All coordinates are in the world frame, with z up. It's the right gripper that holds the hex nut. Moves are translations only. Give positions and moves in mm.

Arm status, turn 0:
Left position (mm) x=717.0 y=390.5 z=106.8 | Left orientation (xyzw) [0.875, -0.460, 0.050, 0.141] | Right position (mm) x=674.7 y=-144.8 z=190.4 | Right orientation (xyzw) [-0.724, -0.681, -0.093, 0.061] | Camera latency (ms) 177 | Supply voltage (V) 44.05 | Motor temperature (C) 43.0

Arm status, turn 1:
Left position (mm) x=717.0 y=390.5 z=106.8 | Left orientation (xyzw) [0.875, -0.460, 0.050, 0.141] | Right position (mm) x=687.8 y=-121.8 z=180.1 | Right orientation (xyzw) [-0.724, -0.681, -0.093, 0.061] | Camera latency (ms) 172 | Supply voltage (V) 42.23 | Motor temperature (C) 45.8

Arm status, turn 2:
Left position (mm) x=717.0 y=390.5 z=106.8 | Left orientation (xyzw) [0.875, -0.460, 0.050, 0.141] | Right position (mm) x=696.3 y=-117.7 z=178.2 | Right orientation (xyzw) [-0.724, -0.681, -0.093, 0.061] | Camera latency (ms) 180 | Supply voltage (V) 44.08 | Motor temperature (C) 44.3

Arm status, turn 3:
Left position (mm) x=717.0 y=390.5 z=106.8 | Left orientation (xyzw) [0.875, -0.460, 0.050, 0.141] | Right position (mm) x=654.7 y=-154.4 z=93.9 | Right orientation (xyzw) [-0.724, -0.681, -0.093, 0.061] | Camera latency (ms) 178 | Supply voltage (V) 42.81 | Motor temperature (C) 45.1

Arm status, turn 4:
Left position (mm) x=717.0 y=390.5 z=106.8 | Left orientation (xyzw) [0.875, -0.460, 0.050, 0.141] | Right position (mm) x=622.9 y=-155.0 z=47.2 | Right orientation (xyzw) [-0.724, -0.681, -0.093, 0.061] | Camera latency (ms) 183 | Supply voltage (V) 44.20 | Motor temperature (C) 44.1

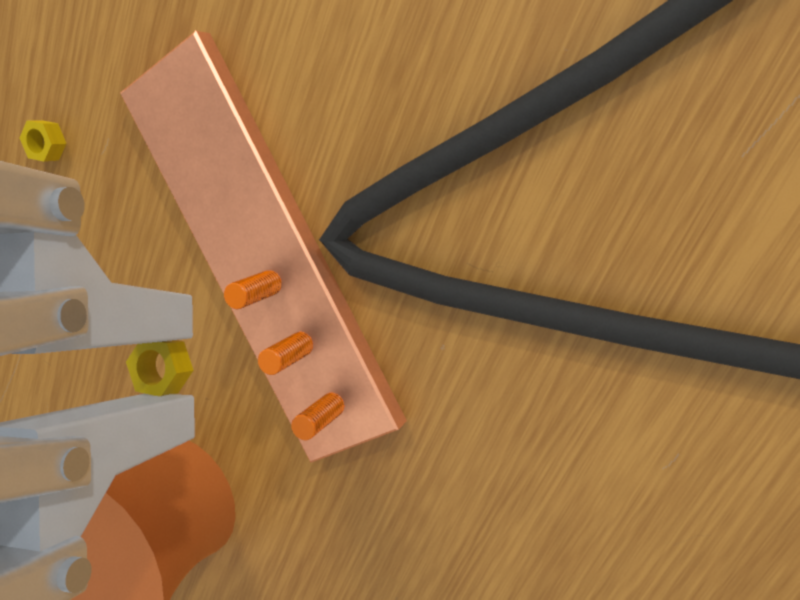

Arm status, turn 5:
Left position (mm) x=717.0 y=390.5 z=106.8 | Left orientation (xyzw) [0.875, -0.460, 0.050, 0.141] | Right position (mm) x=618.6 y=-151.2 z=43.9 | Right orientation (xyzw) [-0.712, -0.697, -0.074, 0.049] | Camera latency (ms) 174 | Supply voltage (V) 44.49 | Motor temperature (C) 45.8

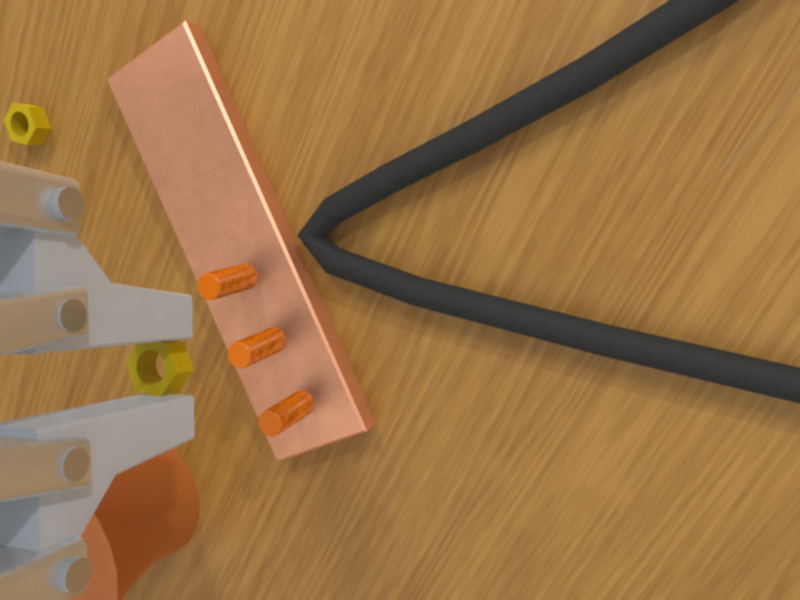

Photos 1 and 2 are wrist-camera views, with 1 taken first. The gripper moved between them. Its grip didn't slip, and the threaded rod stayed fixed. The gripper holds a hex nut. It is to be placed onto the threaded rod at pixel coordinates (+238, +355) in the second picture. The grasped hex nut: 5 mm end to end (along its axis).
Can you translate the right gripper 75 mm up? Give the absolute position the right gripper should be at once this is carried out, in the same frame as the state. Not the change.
x=618.6 y=-151.2 z=118.9

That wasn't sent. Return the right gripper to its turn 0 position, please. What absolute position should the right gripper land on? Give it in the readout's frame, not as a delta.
x=674.7 y=-144.8 z=190.4

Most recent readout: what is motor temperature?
45.8 C
